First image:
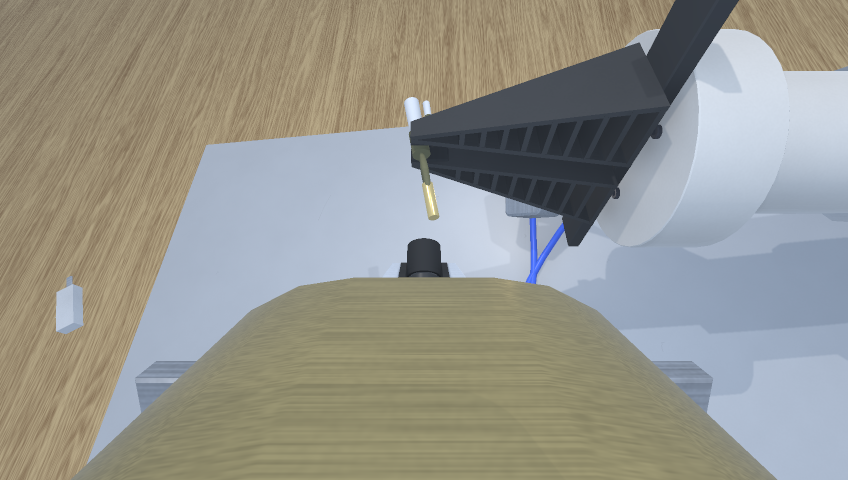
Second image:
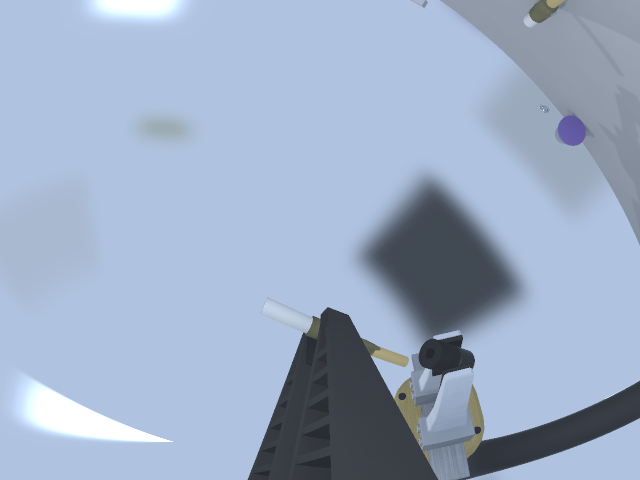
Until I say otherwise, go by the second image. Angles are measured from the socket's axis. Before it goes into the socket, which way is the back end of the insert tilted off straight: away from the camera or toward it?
The back end is tilted 11° away from the camera.
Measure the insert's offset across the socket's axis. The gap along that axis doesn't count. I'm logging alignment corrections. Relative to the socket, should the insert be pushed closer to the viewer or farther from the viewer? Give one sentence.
It should be pushed closer to the viewer.
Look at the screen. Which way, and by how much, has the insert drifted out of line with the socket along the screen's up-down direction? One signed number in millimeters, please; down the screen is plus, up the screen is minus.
+5.7 mm
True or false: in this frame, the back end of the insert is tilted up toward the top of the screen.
True
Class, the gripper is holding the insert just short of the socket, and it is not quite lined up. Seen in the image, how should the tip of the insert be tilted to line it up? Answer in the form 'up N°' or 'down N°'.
up 3°
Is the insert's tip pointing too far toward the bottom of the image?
Yes
